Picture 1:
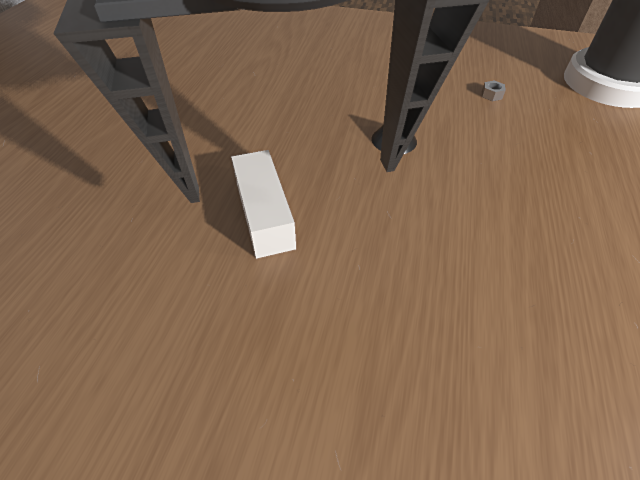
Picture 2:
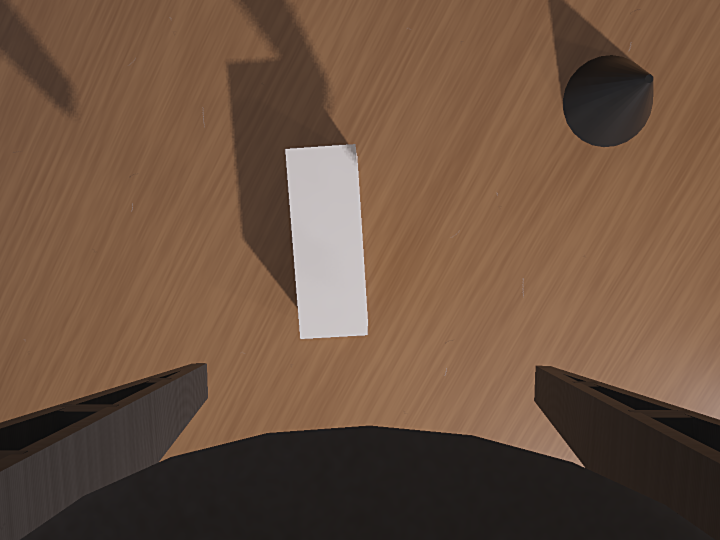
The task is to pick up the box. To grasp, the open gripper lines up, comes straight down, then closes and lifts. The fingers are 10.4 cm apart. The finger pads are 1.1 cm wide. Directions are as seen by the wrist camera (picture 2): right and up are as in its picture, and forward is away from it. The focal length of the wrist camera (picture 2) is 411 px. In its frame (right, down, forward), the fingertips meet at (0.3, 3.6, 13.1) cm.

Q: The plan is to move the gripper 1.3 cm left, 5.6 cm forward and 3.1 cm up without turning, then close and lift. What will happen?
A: It's held firmly, and lifts cleanly.

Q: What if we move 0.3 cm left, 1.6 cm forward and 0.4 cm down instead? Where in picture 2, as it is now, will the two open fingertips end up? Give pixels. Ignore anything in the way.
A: (215, 378) and (506, 380)

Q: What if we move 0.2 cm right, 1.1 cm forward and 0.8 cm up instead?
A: (225, 348) and (528, 350)

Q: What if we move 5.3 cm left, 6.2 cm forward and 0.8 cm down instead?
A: (143, 362) and (364, 363)

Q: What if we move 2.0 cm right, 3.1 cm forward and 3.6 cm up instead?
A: (288, 268) and (553, 269)

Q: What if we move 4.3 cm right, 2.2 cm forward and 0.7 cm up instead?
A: (342, 345) and (625, 347)

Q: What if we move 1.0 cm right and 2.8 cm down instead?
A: (237, 466) and (565, 470)
